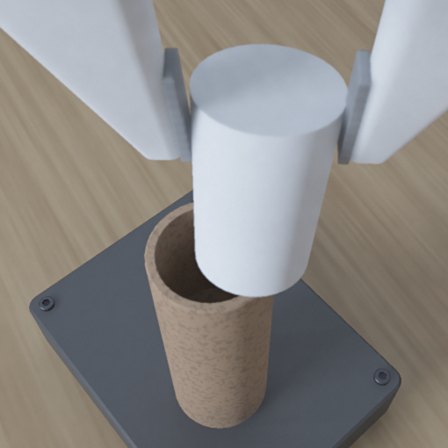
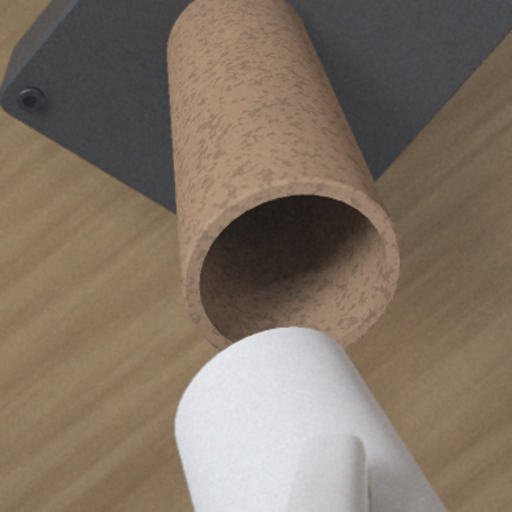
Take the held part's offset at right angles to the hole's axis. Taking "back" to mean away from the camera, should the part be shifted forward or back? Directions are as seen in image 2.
forward
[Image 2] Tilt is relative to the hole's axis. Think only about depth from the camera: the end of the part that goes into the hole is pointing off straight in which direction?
Toward the camera
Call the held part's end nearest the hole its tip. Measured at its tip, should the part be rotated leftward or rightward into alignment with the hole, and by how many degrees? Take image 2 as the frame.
Rightward, 10°
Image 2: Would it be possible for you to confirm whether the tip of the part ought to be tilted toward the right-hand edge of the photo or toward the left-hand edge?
It ought to be tilted toward the right-hand edge.
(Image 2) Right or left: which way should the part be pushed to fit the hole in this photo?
It should be pushed to the right.
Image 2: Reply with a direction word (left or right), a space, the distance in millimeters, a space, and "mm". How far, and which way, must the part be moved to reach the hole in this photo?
right 6.2 mm
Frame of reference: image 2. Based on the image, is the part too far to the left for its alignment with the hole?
Yes
